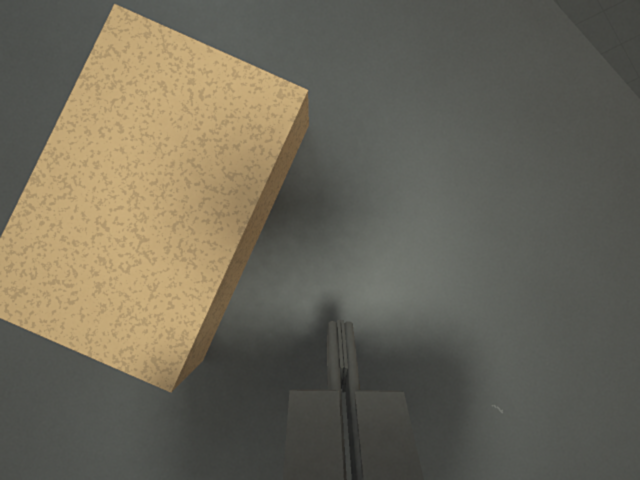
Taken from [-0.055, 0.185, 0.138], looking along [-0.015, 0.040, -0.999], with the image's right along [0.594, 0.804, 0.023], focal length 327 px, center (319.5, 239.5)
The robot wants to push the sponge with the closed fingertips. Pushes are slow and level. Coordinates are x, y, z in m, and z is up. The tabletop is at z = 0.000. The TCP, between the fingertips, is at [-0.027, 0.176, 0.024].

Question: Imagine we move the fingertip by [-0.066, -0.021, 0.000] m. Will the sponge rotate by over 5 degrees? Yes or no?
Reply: No
